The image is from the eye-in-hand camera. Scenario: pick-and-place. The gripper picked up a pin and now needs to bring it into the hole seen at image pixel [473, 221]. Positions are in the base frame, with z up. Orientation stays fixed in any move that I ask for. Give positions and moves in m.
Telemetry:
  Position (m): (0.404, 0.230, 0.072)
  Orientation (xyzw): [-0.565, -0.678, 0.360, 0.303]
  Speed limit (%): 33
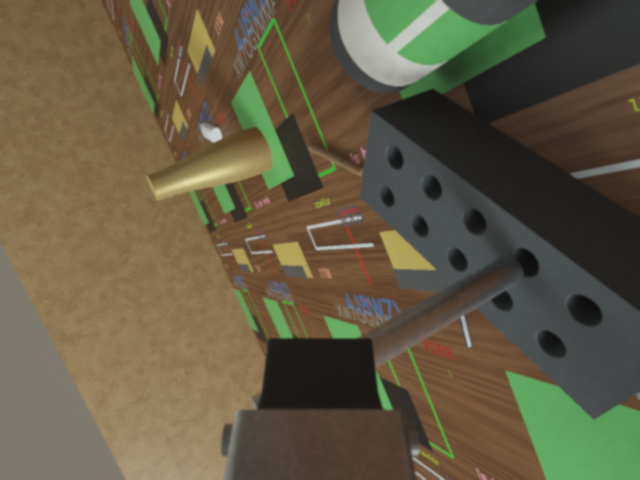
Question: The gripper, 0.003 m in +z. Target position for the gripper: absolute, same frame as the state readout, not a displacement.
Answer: (0.404, 0.230, 0.075)
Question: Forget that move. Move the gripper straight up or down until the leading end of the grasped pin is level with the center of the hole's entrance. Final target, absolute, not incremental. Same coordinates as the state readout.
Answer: (0.404, 0.230, 0.070)
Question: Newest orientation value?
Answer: [-0.565, -0.678, 0.360, 0.303]
